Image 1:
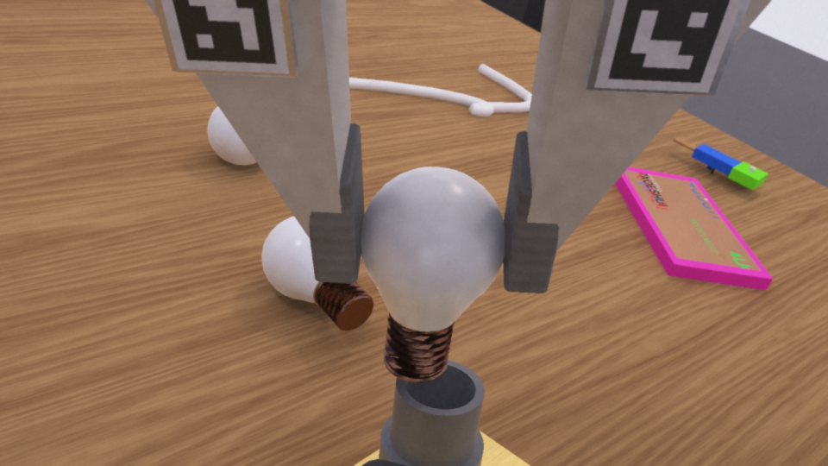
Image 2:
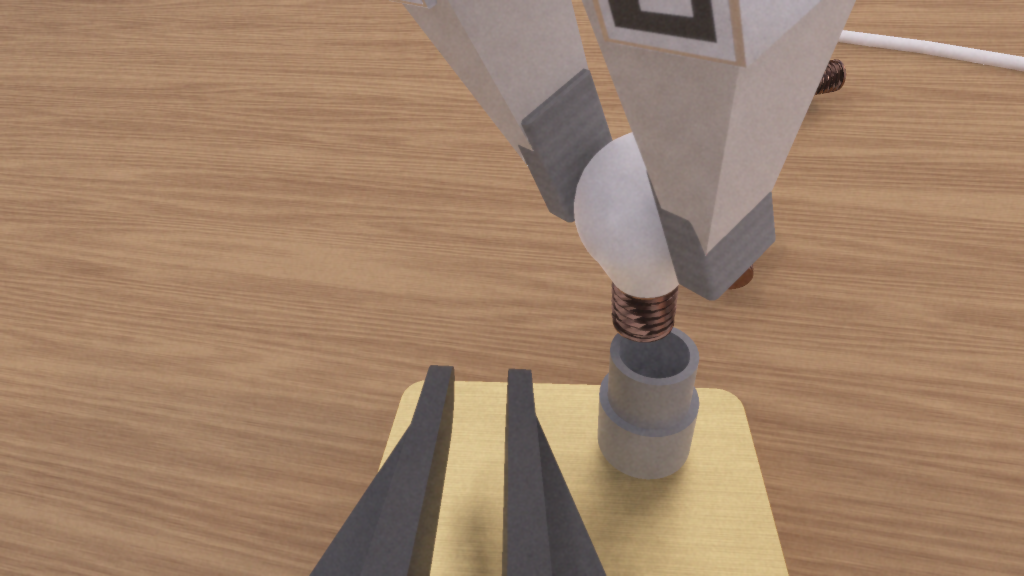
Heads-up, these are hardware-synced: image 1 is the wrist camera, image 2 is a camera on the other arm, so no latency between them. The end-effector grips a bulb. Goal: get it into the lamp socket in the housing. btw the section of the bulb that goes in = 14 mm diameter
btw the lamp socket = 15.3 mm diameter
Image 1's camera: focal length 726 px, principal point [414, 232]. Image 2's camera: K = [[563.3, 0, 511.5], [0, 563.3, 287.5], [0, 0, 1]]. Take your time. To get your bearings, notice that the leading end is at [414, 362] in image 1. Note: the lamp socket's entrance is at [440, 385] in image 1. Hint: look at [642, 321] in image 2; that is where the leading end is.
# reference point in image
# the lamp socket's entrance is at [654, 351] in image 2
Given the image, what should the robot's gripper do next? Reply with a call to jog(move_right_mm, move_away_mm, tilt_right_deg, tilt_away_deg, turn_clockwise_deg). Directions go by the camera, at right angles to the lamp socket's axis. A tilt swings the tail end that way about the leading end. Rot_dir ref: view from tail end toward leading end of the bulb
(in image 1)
jog(6.0, -1.8, -1, 4, 0)
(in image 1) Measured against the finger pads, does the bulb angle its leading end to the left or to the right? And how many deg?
Left, 5°
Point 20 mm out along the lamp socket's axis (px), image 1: [451, 306]
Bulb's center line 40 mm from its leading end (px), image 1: [438, 198]
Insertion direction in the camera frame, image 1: [-0.10, 0.89, 0.45]
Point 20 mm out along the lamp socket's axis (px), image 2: [662, 281]
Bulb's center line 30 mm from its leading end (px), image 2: [649, 210]
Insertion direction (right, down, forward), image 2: [0.07, 0.77, 0.64]
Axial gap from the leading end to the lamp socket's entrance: 4 mm
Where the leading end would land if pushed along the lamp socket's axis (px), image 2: [641, 332]
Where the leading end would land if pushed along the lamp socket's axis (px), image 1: [413, 376]
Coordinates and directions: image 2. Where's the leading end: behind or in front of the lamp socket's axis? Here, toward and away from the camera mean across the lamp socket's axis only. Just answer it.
Behind
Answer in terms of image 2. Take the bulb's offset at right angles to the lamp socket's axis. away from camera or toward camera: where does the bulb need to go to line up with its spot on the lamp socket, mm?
toward camera, 5 mm
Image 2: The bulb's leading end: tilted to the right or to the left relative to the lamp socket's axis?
Right
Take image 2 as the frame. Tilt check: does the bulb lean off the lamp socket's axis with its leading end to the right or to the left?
Right
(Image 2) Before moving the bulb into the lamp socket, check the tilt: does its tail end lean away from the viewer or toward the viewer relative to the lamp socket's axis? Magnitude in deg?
Toward, 3°
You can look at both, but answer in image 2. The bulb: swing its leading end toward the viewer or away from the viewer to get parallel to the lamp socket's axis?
Toward
